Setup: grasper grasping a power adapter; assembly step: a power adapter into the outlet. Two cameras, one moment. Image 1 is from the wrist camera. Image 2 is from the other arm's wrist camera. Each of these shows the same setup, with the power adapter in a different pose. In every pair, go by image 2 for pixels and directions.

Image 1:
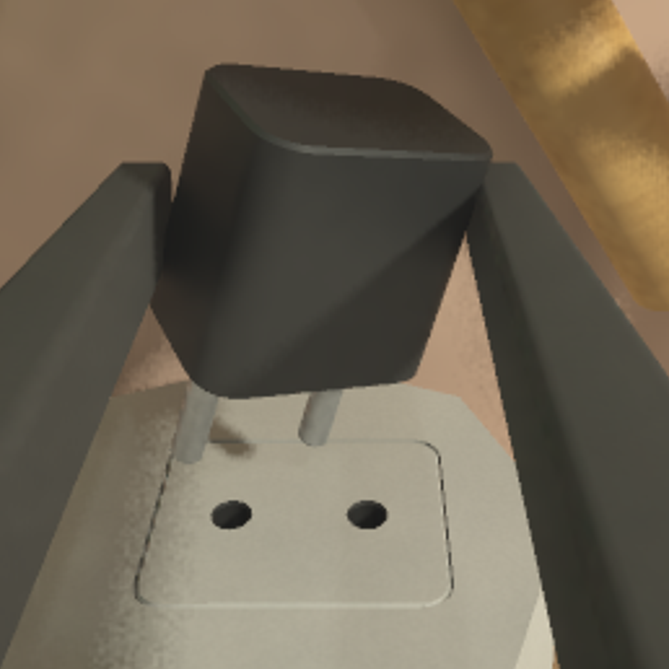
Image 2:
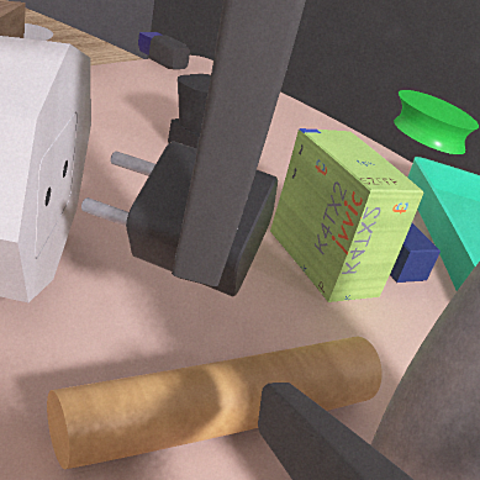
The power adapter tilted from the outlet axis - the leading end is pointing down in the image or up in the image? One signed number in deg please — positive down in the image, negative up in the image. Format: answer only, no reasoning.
-7

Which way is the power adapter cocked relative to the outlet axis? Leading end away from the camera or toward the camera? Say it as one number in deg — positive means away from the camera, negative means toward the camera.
14

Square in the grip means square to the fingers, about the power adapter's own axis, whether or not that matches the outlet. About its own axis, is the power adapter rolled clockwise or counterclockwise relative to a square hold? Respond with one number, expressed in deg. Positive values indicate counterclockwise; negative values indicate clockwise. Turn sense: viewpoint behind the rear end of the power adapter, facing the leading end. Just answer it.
29

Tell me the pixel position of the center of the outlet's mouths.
(57, 182)

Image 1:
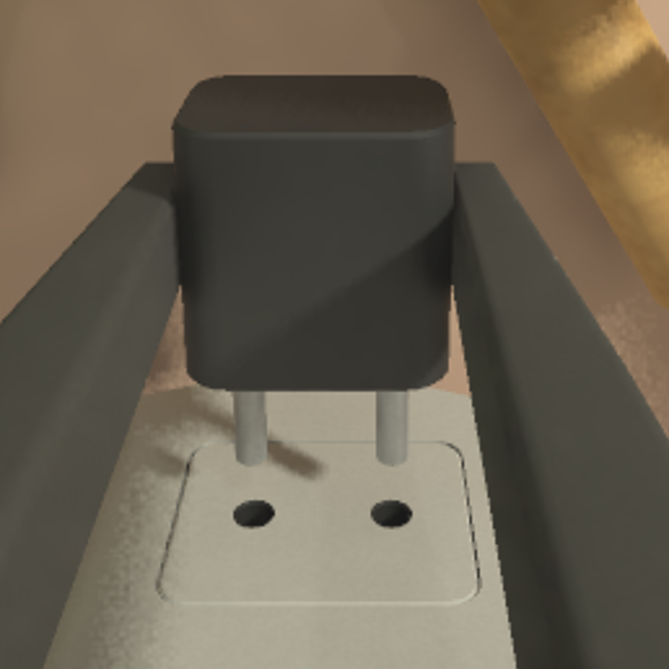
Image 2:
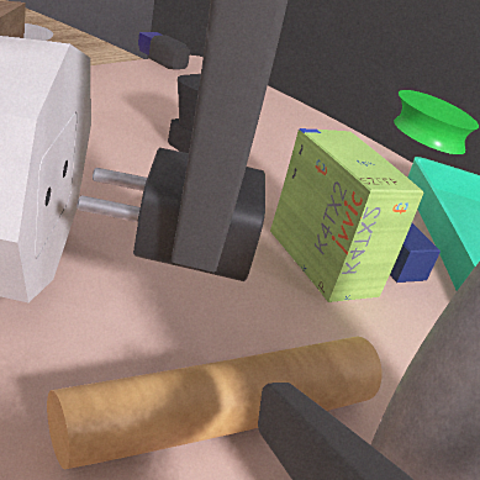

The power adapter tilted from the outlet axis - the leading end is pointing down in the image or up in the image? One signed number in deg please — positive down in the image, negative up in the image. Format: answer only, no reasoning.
0

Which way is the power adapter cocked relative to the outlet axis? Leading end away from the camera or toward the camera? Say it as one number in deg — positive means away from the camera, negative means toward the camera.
0

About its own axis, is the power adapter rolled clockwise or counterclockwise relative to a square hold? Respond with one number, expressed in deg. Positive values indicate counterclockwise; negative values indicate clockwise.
0

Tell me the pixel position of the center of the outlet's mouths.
(57, 182)

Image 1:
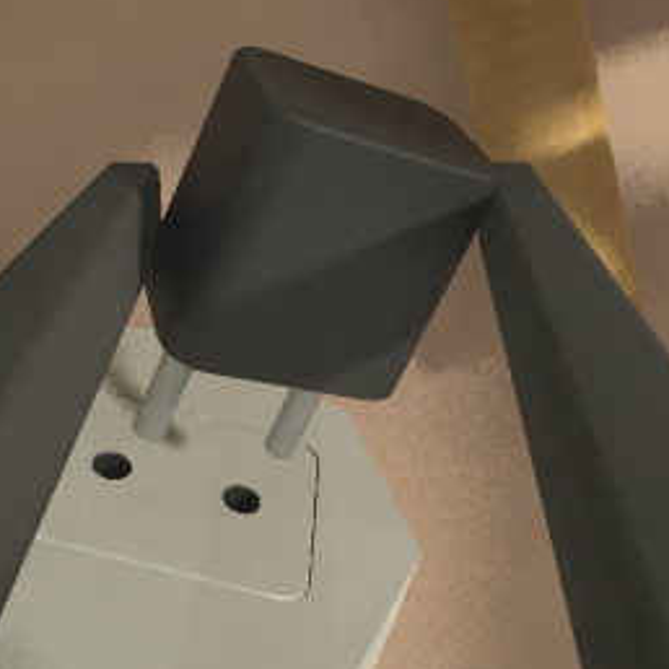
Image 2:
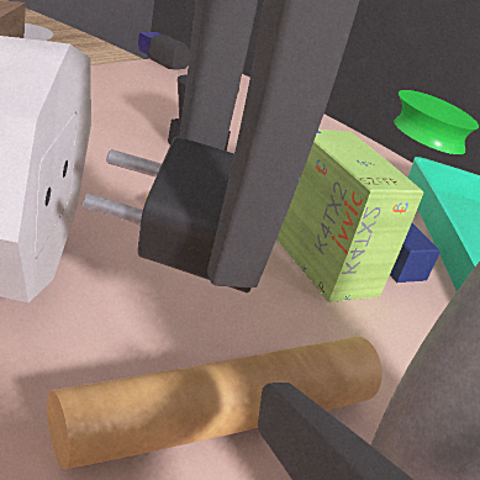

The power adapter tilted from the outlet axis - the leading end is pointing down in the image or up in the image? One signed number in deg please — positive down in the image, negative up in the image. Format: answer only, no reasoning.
-5

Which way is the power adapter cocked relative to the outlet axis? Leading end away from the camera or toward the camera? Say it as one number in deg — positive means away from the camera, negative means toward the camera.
5

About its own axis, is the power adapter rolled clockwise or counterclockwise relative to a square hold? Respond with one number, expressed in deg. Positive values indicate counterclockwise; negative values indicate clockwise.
20

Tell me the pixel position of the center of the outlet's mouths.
(57, 182)

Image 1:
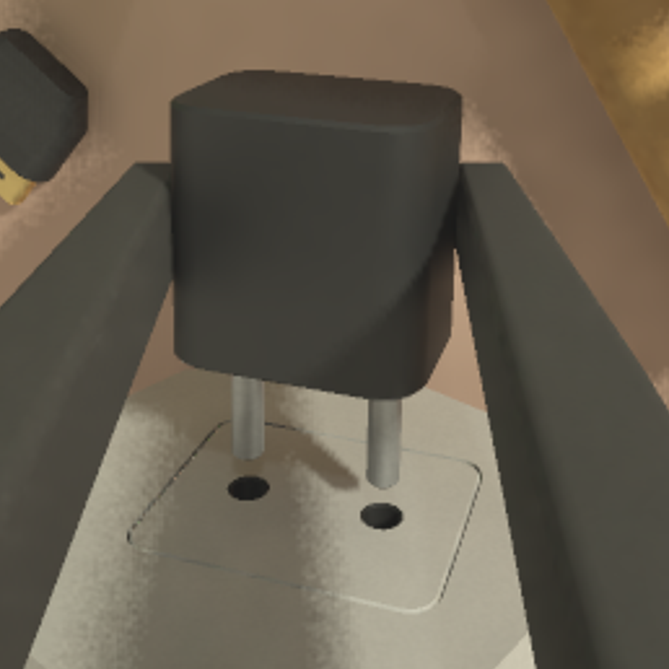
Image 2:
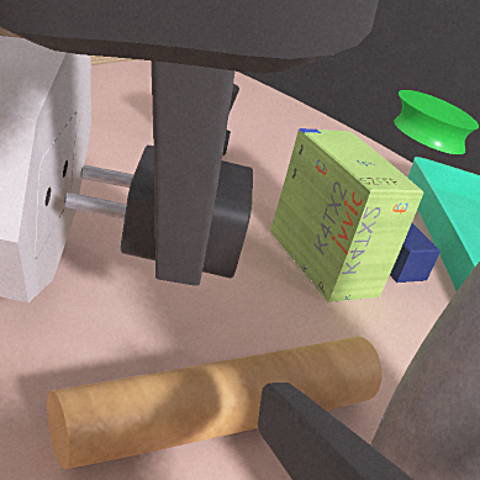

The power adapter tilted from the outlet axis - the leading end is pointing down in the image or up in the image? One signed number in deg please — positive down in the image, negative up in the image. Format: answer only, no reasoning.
0

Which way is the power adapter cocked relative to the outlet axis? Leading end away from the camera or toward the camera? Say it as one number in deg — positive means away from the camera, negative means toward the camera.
0

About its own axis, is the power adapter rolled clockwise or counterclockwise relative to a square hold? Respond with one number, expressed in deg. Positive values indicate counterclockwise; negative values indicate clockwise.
-17

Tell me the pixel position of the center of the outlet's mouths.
(57, 182)

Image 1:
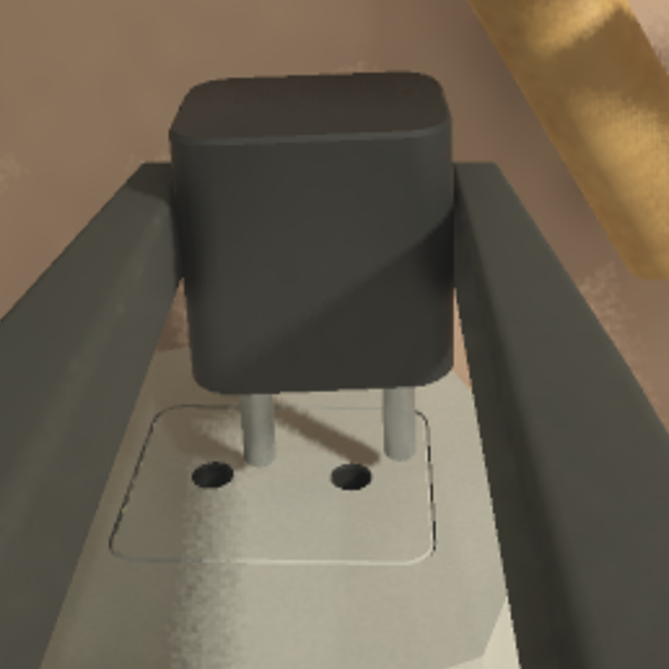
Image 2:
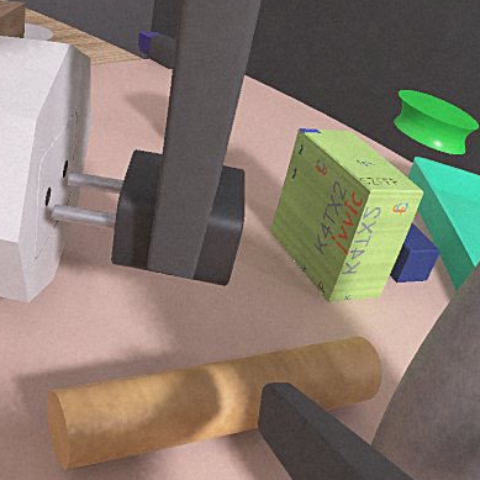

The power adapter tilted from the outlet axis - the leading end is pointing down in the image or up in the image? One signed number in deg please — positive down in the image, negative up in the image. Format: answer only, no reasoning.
2

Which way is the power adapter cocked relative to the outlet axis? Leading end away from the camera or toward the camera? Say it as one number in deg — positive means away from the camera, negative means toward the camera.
-1

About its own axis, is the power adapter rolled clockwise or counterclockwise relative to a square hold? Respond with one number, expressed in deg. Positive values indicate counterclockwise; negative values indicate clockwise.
2

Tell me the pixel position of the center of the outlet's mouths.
(57, 182)
